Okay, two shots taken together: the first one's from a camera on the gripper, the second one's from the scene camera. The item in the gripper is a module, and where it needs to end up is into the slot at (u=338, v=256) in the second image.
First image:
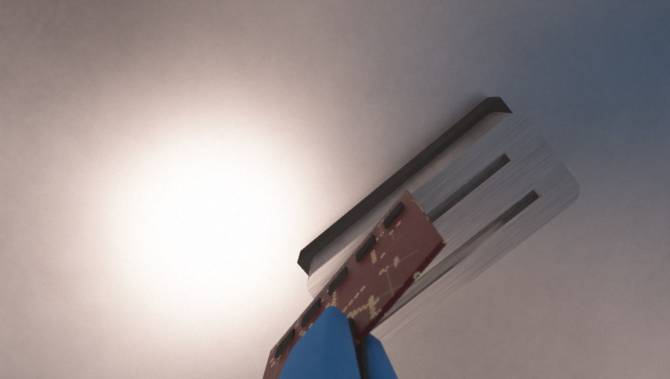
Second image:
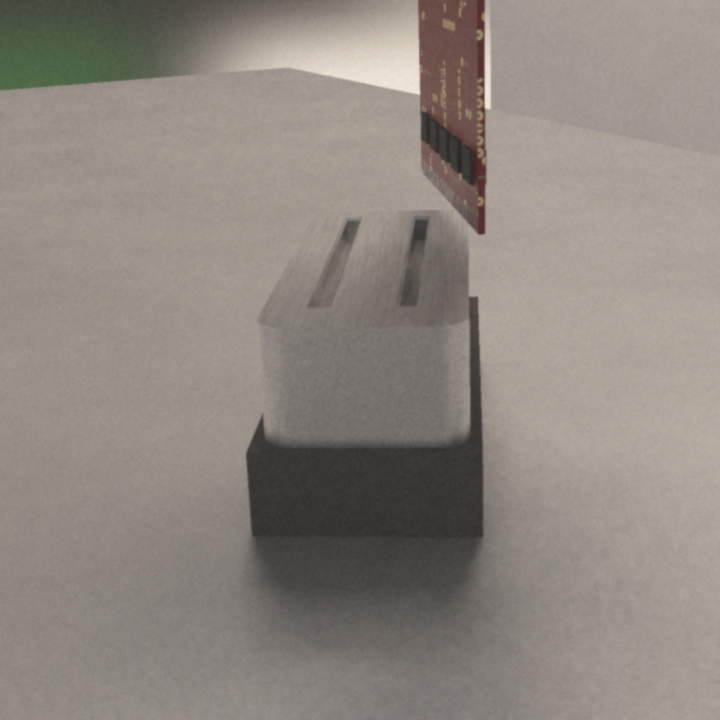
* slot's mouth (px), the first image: (449, 262)
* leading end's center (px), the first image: (338, 273)
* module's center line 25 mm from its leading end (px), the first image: (337, 300)
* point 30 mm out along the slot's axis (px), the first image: (469, 293)
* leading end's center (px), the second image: (449, 199)
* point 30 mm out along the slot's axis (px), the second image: (332, 117)
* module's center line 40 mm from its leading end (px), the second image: (447, 27)
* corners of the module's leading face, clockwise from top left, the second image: (422, 173), (428, 173), (484, 233), (476, 233)
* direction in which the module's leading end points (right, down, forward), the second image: [0.04, 0.95, 0.32]
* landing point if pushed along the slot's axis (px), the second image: (449, 222)
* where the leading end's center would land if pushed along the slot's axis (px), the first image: (338, 268)
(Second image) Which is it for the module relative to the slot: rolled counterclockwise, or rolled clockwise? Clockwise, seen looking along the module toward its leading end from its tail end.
counterclockwise
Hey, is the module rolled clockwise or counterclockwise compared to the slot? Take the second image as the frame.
counterclockwise
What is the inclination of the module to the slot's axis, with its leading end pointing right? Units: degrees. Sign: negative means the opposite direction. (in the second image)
0.0
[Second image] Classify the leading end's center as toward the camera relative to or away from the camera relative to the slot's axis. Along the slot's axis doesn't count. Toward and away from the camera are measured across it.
away
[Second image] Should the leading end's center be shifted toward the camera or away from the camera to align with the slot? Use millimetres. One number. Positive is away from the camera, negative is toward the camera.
-30.7
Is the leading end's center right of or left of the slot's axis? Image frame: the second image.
right
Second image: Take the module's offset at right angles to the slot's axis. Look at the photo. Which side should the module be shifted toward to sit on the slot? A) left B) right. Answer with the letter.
A
